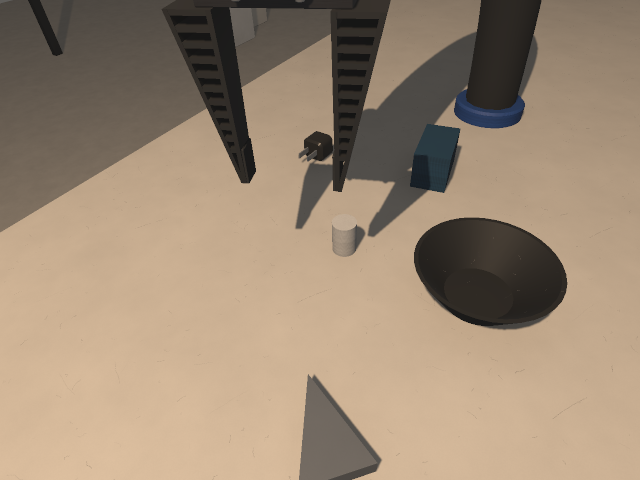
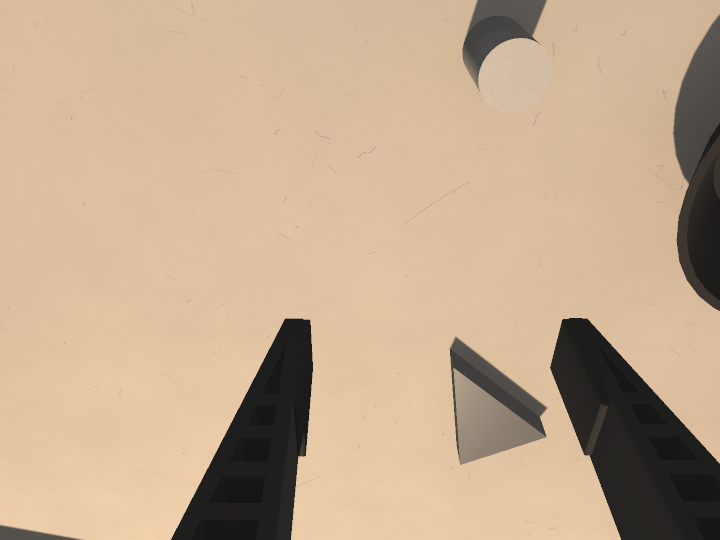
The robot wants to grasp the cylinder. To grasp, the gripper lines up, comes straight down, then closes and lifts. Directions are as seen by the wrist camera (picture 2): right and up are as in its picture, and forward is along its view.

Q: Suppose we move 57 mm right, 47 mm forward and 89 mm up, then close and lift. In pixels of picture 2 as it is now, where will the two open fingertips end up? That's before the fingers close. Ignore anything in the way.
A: [497, 56] and [681, 56]

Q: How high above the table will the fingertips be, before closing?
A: 17 mm

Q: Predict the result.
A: A finger hits the cylinder on the way in.
